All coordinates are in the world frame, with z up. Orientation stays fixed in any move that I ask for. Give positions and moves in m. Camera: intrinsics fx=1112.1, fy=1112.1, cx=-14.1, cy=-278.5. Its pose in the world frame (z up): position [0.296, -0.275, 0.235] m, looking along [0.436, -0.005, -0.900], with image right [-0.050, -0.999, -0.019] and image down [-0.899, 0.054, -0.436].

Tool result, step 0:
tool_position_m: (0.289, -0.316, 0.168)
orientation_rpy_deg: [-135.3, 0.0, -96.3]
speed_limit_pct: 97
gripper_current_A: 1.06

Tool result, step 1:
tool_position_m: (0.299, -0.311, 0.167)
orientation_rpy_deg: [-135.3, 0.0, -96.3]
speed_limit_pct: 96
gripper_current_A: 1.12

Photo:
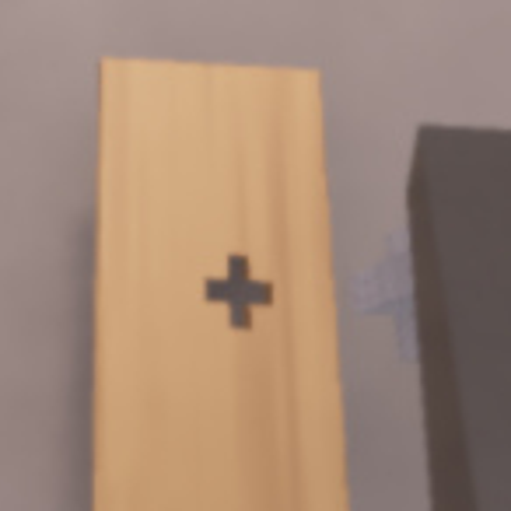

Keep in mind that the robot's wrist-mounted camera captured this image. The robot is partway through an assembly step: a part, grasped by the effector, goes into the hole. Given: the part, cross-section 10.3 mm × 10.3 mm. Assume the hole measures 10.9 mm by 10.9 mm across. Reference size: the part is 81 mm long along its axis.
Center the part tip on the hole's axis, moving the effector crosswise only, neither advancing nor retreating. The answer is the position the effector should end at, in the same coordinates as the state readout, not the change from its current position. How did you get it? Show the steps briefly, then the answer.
Now at (0.299, -0.311, 0.167)
Move by (-0.001, 0.000, 0.000)
x: 0.299 - 0.001 = 0.298
y: -0.311 + 0.000 = -0.311
z: 0.167 + 0.000 = 0.167
Final answer: (0.298, -0.311, 0.167)
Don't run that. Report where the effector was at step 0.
(0.289, -0.316, 0.168)
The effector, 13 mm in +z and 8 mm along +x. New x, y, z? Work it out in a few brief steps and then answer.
Now at (0.299, -0.311, 0.167)
Move by (0.008, 0.000, 0.013)
x: 0.299 + 0.008 = 0.307
y: -0.311 + 0.000 = -0.311
z: 0.167 + 0.013 = 0.180
Final answer: (0.307, -0.311, 0.180)
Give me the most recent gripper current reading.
1.12 A
